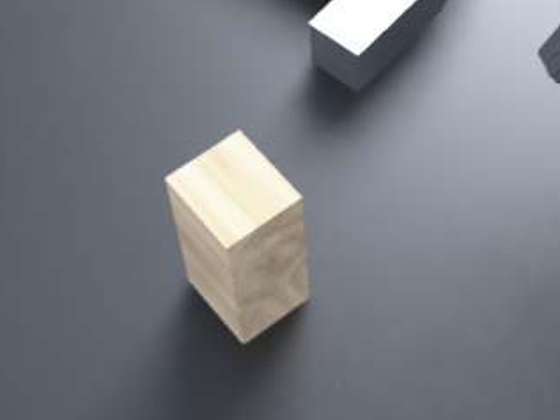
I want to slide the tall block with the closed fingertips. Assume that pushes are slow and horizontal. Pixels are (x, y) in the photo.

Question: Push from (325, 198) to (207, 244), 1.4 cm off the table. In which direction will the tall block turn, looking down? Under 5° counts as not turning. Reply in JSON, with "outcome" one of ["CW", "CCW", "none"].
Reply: {"outcome": "CCW"}
